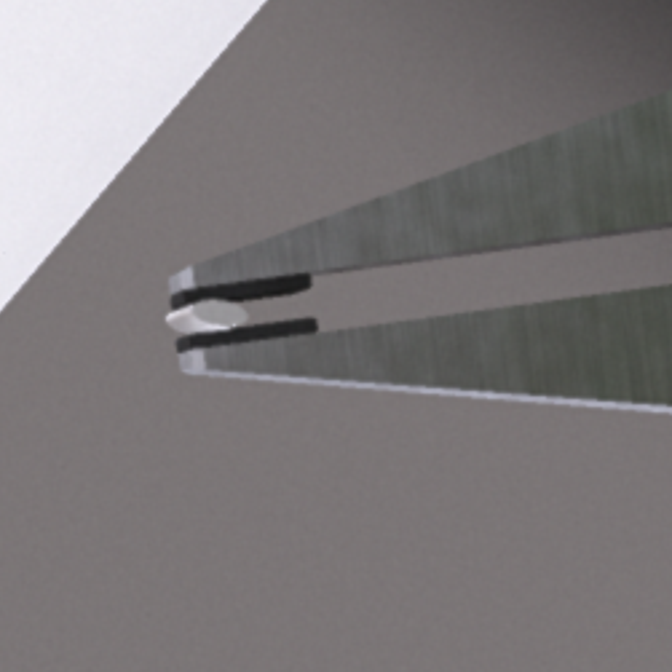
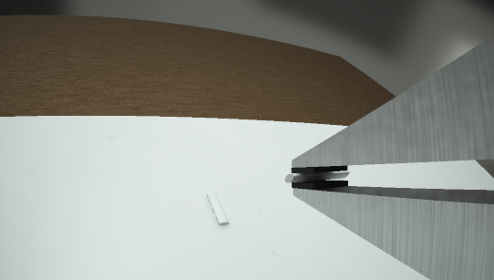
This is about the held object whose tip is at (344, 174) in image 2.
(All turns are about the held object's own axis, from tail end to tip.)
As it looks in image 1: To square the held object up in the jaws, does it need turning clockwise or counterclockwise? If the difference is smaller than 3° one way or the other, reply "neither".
counterclockwise
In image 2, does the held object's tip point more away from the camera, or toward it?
away
